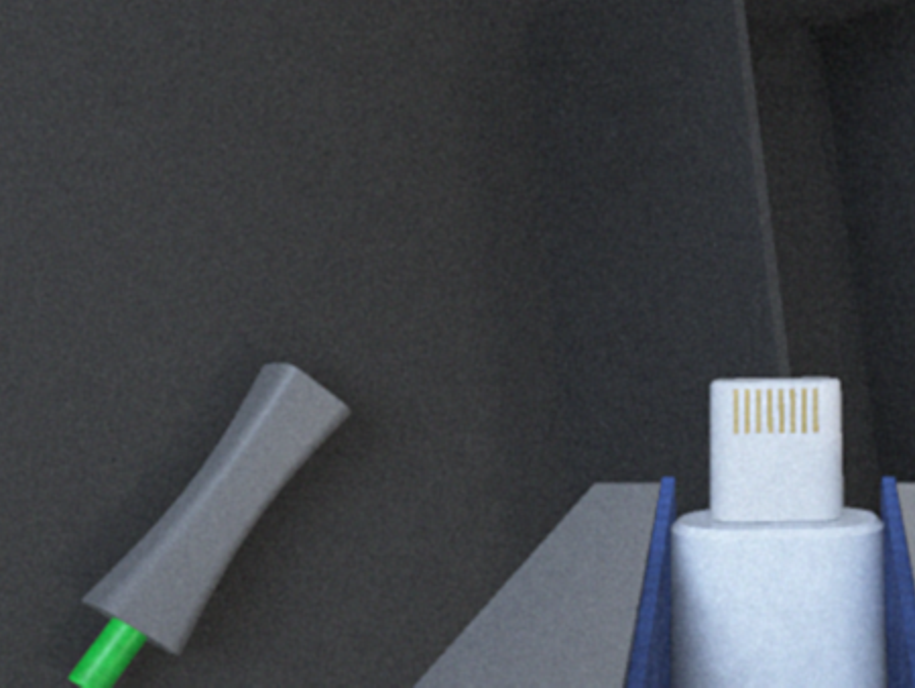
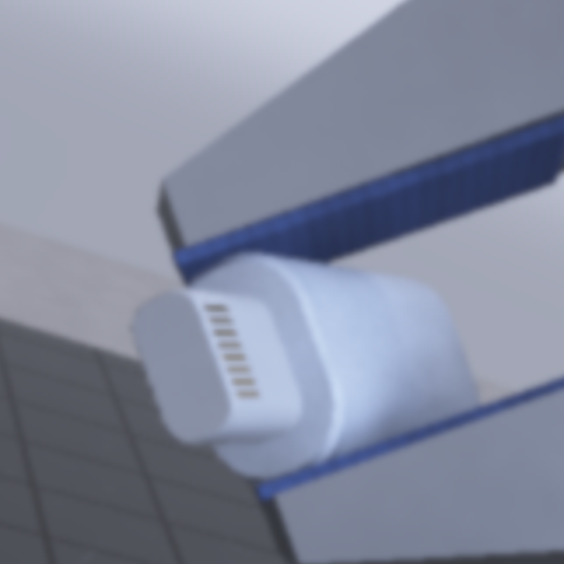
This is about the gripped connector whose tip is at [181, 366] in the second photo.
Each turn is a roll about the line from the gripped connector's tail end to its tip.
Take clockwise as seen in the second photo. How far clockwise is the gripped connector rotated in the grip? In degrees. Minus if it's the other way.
0
